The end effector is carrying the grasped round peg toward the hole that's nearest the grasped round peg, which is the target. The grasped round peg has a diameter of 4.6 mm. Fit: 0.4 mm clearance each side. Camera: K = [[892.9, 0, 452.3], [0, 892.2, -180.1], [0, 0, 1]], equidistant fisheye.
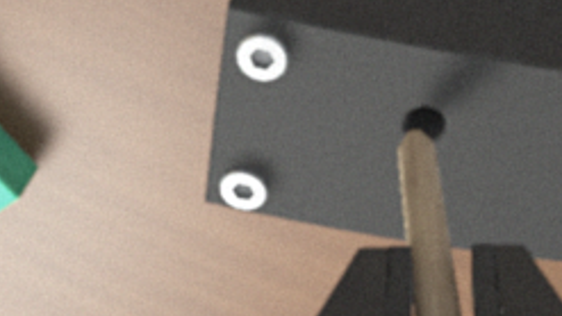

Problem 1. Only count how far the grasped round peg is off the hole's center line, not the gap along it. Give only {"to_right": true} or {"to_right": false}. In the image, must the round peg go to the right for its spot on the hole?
{"to_right": true}
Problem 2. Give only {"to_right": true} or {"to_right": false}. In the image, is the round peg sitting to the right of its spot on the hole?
{"to_right": false}
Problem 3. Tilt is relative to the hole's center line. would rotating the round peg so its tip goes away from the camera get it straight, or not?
yes
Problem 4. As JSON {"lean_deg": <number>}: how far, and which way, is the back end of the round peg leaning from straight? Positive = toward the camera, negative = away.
{"lean_deg": -2}
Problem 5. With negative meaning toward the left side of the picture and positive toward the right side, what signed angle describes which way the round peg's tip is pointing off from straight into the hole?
-5°
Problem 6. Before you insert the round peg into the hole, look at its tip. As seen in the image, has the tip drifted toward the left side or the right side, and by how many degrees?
The left side, 5 degrees
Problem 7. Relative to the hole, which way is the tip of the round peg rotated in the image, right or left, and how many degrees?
Left, 5 degrees
